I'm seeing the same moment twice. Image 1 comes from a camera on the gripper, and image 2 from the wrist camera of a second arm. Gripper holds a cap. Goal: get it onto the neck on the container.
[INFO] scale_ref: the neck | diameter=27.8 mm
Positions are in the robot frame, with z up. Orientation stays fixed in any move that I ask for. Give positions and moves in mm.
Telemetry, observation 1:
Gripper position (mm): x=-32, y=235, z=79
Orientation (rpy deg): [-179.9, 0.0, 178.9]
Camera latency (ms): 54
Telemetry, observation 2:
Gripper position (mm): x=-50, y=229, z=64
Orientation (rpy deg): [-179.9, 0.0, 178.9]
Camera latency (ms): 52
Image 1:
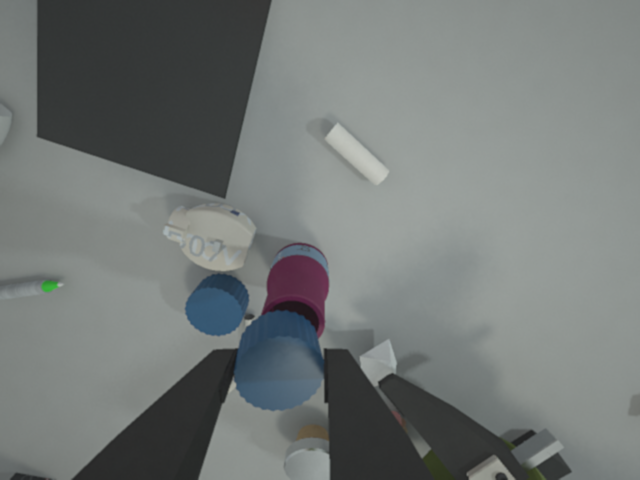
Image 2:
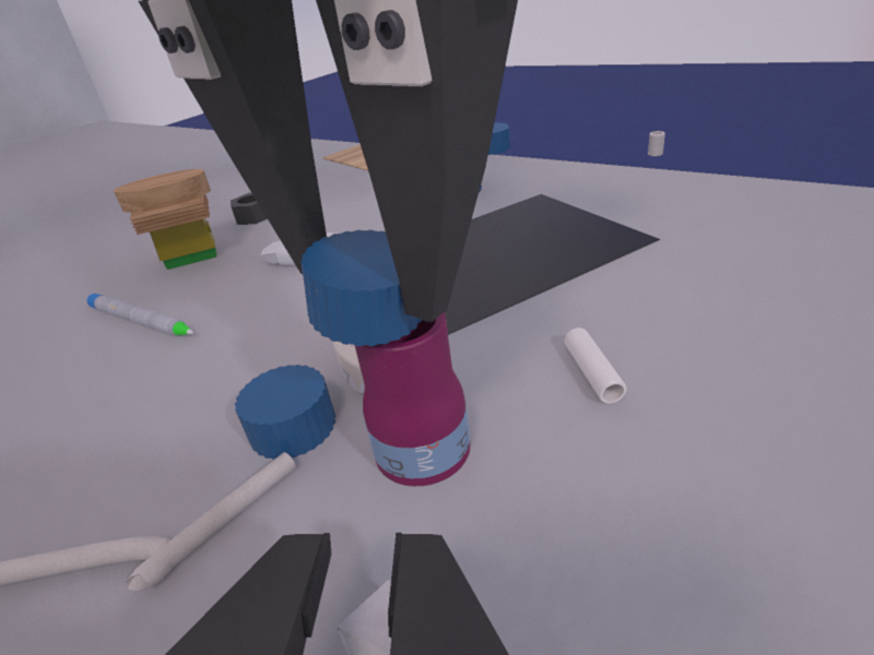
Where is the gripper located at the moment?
x=-50, y=229, z=64
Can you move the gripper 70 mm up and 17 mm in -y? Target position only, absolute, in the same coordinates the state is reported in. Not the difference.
x=-50, y=212, z=134
